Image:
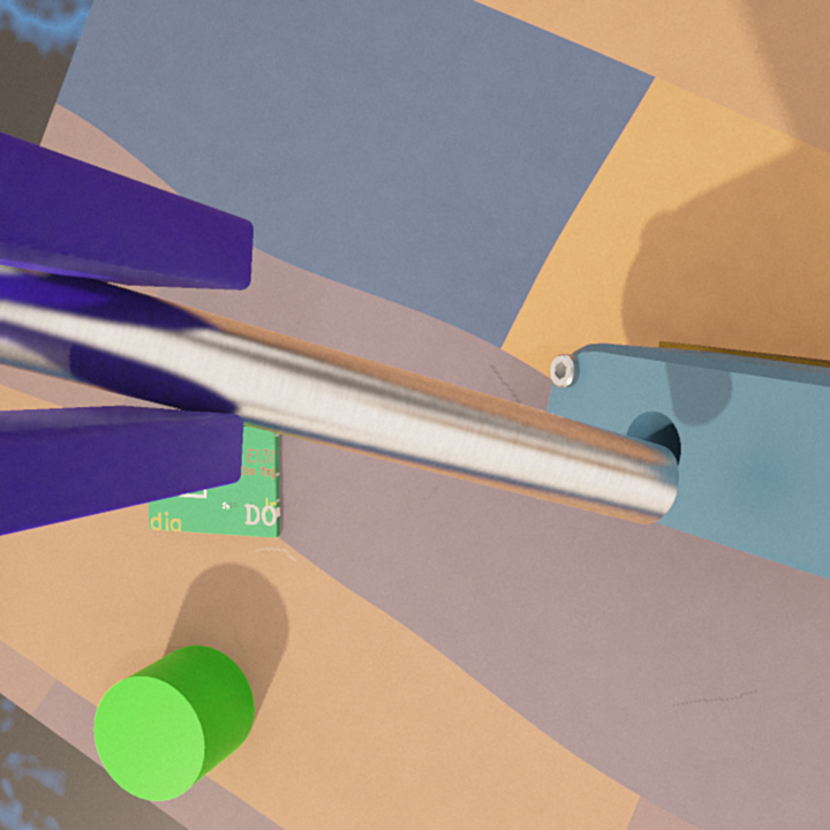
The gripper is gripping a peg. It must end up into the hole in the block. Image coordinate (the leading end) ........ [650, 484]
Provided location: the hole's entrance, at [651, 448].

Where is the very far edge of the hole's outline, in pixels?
[624, 449]
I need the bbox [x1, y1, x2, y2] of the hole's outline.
[624, 411, 681, 486]
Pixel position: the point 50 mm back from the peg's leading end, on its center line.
[320, 395]
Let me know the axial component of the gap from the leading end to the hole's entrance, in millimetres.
12.4 mm
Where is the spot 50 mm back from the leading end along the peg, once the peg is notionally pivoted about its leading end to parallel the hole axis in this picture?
[336, 493]
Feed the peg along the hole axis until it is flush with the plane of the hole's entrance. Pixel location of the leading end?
[709, 482]
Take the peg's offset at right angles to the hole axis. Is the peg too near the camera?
Yes
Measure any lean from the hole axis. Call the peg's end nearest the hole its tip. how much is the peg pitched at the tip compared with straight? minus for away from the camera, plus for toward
+8°
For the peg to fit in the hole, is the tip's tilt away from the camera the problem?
No
